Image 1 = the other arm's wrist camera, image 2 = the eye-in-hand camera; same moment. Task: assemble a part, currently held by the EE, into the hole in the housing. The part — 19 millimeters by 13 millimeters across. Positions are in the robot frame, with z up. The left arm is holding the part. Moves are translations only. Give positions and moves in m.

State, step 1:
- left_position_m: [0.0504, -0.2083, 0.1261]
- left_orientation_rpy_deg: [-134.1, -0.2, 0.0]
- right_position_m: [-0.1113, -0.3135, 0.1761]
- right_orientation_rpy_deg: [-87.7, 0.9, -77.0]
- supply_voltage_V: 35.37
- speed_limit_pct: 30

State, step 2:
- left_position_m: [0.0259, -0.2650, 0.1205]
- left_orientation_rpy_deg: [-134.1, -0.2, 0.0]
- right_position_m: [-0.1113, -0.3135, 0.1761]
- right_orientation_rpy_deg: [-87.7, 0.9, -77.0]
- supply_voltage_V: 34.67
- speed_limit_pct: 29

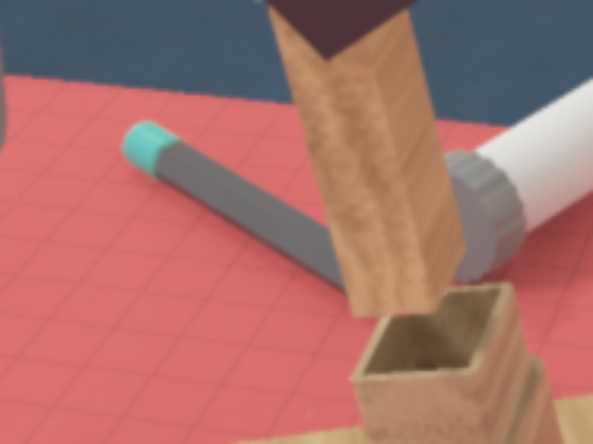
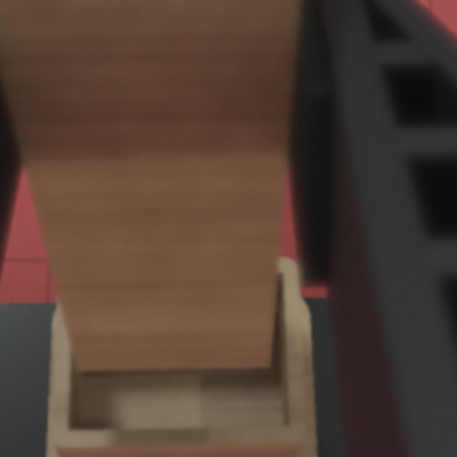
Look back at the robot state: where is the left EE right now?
[0.0259, -0.2650, 0.1205]
